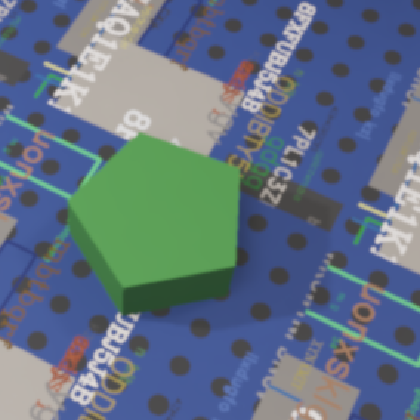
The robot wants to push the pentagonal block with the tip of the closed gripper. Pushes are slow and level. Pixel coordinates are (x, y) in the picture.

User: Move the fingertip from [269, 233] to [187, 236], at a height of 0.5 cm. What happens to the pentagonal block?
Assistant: It slides along with almost no turn.
